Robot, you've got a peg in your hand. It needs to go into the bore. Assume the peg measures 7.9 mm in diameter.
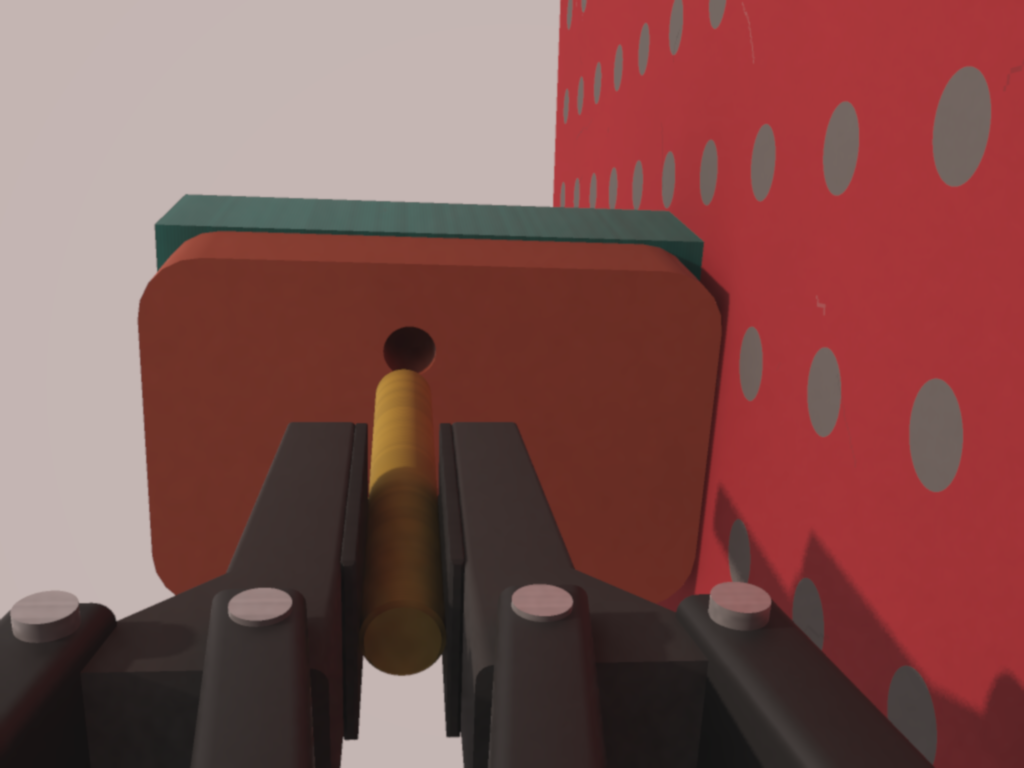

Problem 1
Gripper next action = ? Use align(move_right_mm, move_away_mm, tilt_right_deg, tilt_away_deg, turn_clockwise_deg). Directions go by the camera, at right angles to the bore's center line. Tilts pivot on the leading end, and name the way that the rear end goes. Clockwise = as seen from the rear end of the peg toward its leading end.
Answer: align(0.9, -2.0, 0, 0, 0)
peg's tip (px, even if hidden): [403, 394]
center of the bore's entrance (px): [409, 351]
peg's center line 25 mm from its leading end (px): [403, 464]
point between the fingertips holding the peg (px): [403, 496]
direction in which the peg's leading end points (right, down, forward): [-0.09, -0.34, 0.94]
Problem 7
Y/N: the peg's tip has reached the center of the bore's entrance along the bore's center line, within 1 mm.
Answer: no
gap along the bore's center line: 1.38 cm
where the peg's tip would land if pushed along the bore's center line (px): [403, 363]
